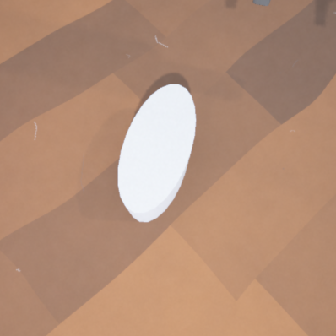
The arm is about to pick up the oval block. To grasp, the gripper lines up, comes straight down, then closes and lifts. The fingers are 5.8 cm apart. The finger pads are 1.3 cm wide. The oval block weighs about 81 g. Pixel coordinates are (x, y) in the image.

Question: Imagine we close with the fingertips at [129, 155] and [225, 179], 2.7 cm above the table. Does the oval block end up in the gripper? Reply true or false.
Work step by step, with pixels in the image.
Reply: Way in: a finger hits the oval block at [121, 160].
Answer: false
